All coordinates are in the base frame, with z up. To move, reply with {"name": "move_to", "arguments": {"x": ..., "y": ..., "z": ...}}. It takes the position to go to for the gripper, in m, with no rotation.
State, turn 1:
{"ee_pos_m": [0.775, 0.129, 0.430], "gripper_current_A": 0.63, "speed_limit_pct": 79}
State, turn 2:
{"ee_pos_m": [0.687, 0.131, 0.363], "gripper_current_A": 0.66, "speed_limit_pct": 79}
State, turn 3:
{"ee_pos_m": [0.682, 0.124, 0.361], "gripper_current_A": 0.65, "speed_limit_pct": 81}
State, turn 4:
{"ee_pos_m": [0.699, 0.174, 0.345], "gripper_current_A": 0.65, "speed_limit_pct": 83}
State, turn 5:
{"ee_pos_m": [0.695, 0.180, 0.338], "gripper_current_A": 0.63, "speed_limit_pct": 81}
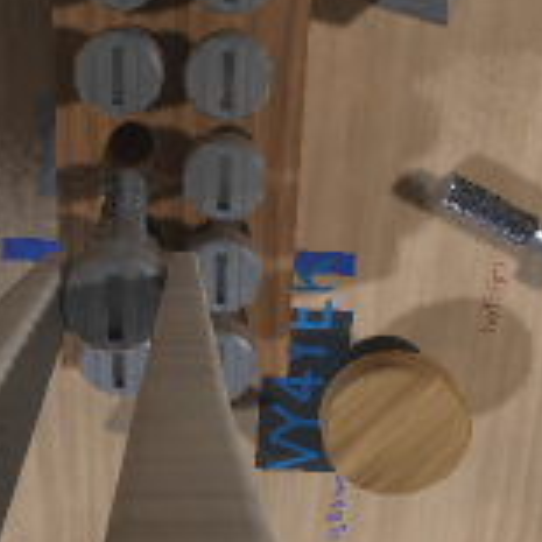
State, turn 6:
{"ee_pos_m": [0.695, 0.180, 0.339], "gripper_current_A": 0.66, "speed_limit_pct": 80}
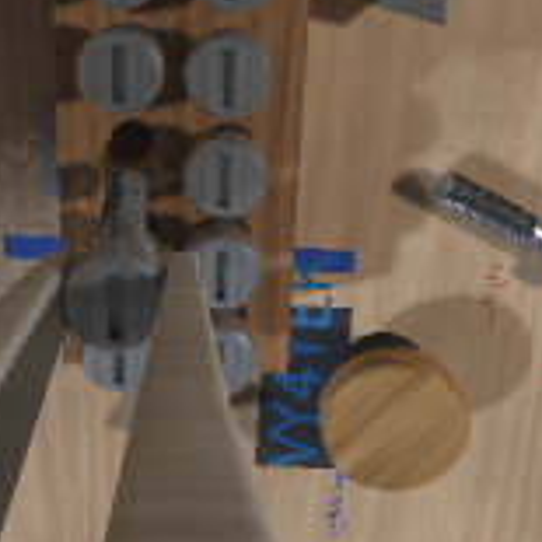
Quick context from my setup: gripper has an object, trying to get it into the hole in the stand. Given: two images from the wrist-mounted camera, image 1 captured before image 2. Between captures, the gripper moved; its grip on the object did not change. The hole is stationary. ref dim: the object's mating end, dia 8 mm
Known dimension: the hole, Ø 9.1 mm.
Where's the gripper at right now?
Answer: [0.695, 0.180, 0.339]

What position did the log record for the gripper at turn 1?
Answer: [0.775, 0.129, 0.430]

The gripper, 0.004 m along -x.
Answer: {"name": "move_to", "arguments": {"x": 0.691, "y": 0.180, "z": 0.339}}

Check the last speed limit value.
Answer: 80%
